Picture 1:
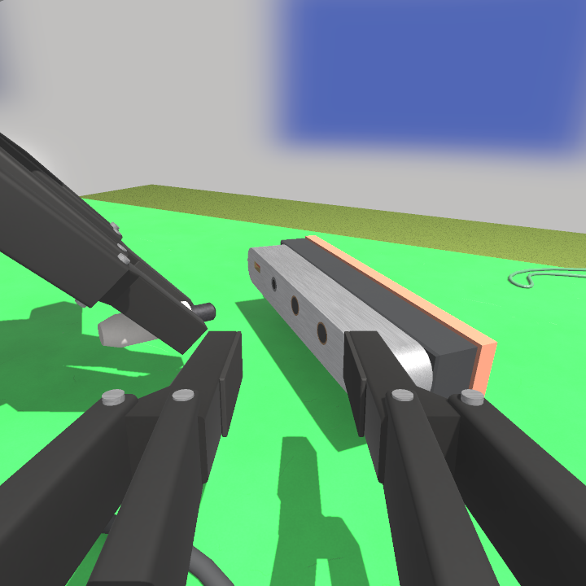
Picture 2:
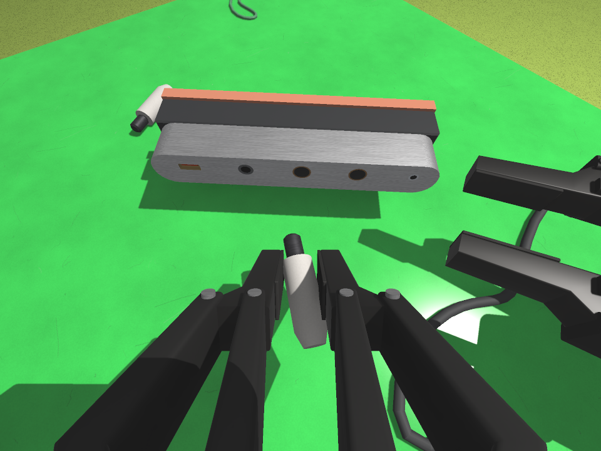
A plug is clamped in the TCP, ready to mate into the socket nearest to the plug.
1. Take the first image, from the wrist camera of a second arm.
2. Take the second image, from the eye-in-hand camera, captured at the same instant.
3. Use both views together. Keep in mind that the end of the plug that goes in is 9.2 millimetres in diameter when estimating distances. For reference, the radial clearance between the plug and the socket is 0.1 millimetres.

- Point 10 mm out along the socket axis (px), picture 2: x=301, y=185

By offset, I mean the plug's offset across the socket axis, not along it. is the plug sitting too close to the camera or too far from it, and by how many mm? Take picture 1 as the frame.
too far from the camera, 2.6 mm

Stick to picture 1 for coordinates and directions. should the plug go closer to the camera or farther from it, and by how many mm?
closer to the camera, 2.6 mm
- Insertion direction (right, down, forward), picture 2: [0.04, -0.89, 0.46]

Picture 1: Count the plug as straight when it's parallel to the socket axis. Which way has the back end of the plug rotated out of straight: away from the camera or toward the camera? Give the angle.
Toward the camera, 13°
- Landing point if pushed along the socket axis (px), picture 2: x=295, y=169
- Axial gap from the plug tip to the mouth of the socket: 4.36 cm
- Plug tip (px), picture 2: x=291, y=236
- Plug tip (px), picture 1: x=213, y=310
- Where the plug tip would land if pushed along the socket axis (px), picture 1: x=292, y=299

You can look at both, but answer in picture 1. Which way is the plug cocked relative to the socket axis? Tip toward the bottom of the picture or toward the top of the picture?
Up

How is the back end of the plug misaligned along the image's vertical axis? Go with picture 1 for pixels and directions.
Tilted down
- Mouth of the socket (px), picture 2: x=301, y=172
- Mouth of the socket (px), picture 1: x=294, y=305
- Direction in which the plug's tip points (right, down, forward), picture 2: [-0.20, -0.85, 0.48]

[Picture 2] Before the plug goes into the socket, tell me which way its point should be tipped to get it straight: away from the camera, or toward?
Toward

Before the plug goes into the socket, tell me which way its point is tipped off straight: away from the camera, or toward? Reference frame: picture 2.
Away

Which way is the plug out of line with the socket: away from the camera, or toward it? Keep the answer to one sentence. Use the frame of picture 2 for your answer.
It is out of line toward the camera.
